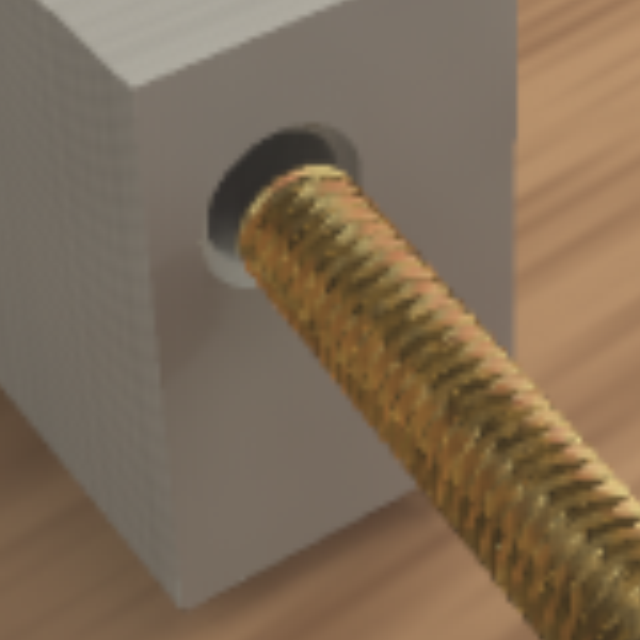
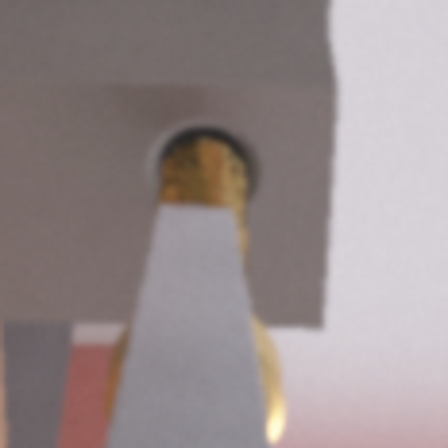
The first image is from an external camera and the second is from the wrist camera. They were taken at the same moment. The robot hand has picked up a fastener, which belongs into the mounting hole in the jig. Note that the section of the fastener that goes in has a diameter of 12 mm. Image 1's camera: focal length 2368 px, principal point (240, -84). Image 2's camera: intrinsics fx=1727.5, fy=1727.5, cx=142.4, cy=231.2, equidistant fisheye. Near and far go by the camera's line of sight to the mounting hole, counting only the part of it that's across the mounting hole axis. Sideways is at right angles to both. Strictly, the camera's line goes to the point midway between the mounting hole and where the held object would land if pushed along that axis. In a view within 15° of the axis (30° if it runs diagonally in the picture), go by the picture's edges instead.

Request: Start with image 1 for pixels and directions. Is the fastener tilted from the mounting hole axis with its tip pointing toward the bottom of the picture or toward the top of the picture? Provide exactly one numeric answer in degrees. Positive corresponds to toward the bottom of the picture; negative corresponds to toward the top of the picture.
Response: -5
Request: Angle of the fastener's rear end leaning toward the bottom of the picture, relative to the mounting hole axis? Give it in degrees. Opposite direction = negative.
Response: +5
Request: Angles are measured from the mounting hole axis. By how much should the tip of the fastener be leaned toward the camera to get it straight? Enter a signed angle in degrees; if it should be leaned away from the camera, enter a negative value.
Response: 3°
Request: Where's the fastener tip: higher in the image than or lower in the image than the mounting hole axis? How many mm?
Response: 0.0 mm
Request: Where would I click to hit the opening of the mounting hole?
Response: (282, 206)
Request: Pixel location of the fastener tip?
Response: (295, 219)
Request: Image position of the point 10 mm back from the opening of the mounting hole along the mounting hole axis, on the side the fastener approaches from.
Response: (348, 269)
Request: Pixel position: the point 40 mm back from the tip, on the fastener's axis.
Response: (558, 532)
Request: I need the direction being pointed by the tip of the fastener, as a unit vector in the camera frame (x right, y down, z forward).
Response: [-0.45, -0.46, 0.76]
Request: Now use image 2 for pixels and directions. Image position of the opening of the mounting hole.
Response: (202, 172)
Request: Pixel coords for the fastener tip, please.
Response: (202, 178)
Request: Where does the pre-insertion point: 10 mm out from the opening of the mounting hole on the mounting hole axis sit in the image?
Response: (202, 203)
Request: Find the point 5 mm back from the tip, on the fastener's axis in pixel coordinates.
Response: (201, 191)
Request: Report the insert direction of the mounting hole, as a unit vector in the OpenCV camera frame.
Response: [0.04, -0.46, 0.89]
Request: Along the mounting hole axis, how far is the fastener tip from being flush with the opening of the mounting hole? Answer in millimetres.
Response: 2.1 mm
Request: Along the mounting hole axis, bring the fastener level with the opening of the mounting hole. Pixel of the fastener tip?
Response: (202, 172)
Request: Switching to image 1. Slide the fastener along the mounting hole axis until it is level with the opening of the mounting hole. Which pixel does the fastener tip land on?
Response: (282, 207)
